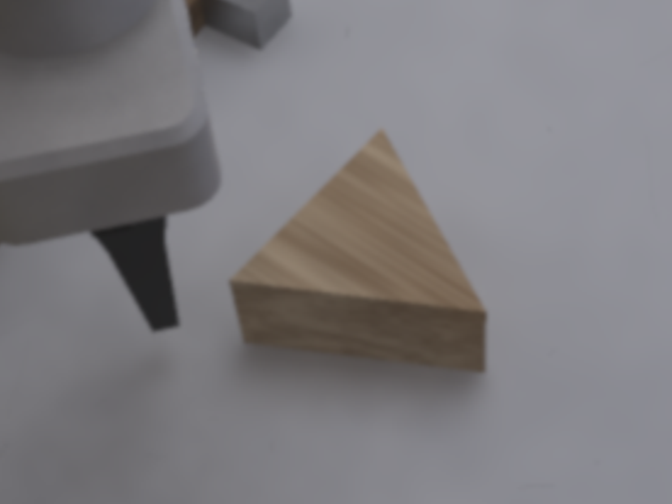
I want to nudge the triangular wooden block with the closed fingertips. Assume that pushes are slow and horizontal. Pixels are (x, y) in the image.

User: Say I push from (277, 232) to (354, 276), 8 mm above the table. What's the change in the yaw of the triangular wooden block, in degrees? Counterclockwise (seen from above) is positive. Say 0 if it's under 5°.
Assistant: 0
